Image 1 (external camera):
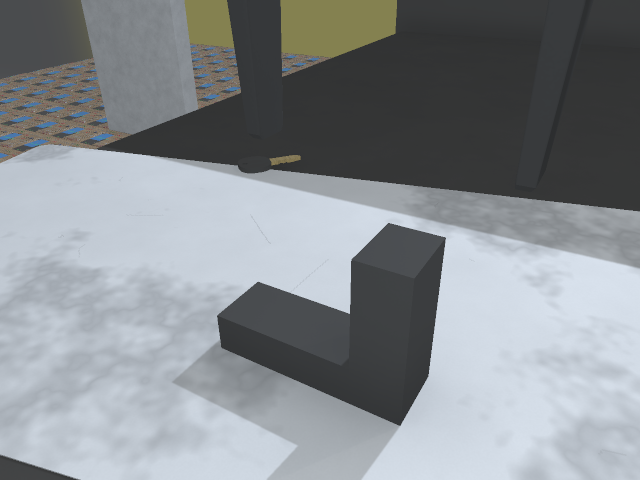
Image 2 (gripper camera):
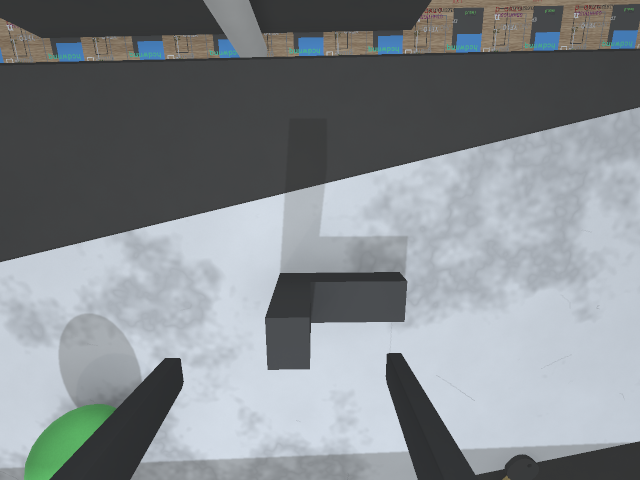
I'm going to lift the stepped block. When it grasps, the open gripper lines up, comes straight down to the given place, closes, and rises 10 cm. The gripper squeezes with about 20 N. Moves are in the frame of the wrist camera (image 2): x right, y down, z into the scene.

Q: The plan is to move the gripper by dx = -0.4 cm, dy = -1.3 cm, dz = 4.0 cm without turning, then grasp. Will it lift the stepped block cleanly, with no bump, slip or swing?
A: Yes

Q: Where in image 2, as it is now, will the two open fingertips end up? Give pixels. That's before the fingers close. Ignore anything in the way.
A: [210, 309] and [359, 306]

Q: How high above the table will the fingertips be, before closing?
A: 5.9 cm
